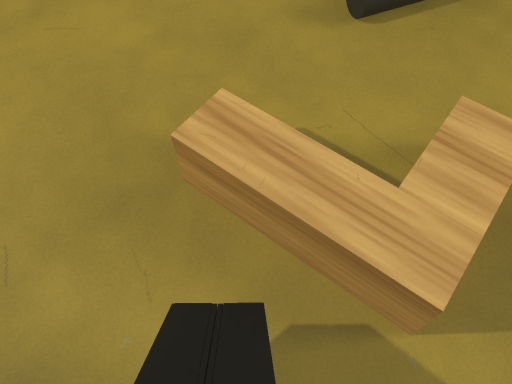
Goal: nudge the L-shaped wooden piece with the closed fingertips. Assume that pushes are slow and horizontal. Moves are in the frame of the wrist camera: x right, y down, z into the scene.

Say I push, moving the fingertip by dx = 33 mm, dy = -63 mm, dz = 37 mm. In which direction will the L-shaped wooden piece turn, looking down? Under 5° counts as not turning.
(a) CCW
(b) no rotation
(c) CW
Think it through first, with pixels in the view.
The push goes from (219, 340) to (329, 110).
In the view, it goes mostly up.
The center of mass is at (358, 196). Projected to the push's height, it's at (362, 187).
The push's line passes left of the center of mass.
Pushing up, left of the center of mass, turns it clockwise.
Answer: c

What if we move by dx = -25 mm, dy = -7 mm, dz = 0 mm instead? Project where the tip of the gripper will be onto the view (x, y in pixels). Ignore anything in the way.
(114, 312)

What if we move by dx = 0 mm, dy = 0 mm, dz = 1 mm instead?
(219, 338)

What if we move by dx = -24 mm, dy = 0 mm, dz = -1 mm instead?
(117, 341)
